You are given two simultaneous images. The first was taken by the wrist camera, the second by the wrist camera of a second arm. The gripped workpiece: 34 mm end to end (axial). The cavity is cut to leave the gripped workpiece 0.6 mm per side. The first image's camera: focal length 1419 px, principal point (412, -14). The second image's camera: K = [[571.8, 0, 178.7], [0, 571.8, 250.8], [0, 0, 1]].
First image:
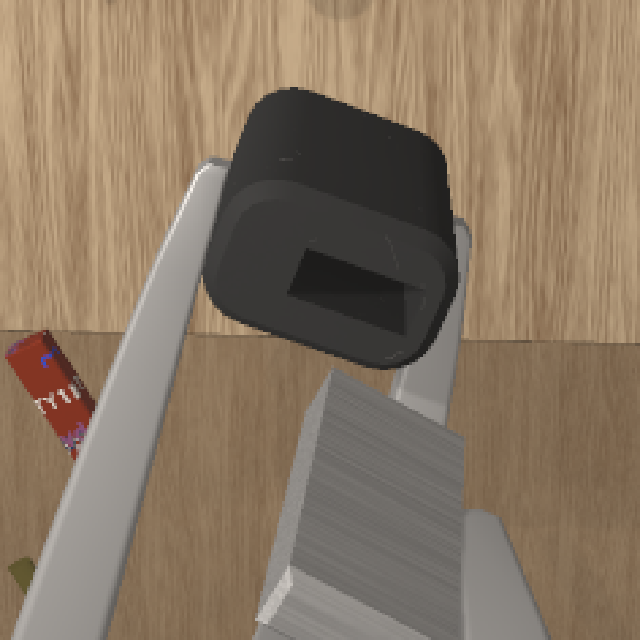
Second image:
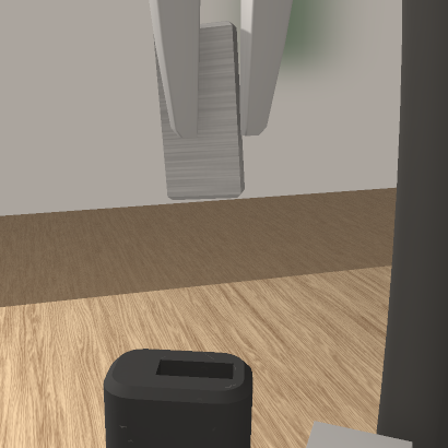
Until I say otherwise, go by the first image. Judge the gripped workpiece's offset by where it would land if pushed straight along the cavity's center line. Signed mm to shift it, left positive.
3.6 mm
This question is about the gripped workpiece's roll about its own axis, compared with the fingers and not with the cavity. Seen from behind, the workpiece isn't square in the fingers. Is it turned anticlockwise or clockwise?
clockwise
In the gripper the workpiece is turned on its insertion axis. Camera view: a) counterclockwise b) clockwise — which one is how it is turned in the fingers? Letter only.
b
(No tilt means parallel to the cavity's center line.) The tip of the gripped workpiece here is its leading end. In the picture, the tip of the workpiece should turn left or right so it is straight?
left
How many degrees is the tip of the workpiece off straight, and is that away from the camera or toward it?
2°, away from the camera
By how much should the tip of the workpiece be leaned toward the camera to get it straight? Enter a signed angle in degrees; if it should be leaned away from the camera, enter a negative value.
2°
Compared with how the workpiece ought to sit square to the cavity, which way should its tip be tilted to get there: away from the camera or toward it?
Toward it
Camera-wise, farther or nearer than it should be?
Nearer
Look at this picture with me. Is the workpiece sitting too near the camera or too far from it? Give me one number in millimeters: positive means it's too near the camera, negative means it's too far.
+4.9 mm
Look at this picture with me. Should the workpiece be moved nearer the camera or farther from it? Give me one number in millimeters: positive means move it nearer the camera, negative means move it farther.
-4.9 mm
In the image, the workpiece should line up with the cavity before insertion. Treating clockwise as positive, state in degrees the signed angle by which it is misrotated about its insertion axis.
+7°
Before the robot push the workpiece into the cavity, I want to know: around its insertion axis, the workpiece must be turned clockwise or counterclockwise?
Counterclockwise
